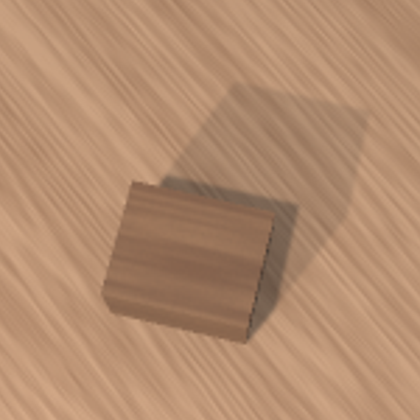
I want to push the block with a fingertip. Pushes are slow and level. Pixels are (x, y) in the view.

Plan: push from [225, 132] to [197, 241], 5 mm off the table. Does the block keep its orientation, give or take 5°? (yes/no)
yes
